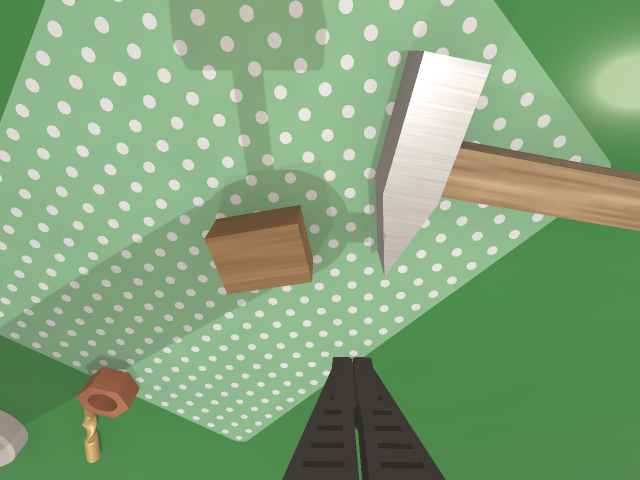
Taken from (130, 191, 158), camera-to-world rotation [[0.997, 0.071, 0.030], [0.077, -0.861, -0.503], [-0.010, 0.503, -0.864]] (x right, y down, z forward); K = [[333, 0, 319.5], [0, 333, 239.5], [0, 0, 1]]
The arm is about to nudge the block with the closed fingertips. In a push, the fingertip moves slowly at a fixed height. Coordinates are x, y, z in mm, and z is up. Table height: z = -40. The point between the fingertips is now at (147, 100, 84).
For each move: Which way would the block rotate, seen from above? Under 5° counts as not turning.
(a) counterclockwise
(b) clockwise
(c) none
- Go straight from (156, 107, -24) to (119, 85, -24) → c
